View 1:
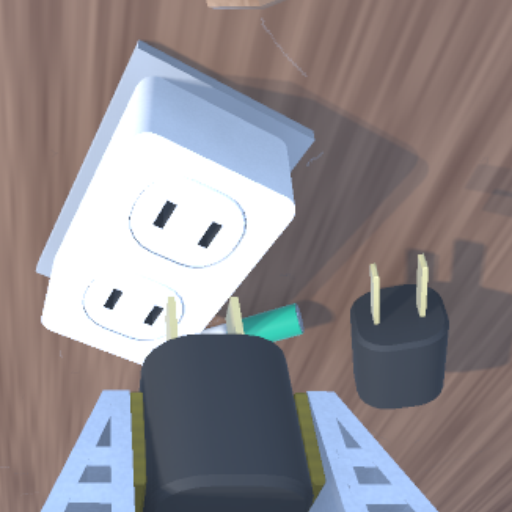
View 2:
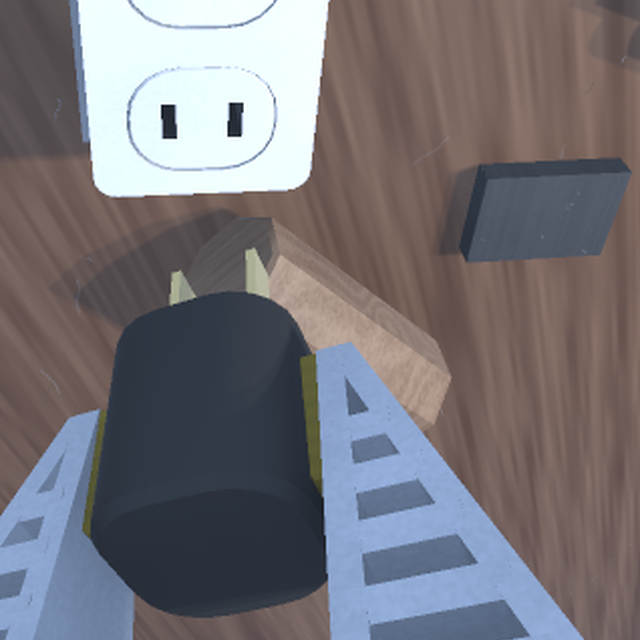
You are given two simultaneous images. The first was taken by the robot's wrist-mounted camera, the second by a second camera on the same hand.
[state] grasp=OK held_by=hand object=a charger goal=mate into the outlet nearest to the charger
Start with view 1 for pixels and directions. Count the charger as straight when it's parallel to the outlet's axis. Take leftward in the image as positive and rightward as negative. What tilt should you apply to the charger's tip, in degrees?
-5°
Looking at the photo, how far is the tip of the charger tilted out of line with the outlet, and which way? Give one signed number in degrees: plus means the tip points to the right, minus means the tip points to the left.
-5°
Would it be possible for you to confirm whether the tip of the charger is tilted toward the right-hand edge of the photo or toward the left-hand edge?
It is tilted toward the left-hand edge.
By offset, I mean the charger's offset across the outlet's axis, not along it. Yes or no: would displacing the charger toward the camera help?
No
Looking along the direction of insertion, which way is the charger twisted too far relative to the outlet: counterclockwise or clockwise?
counterclockwise
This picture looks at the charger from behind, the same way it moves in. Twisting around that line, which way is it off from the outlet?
Counterclockwise.
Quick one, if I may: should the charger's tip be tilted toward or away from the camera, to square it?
Away
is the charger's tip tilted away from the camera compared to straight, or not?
no
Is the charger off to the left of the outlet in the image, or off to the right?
It's off to the right.
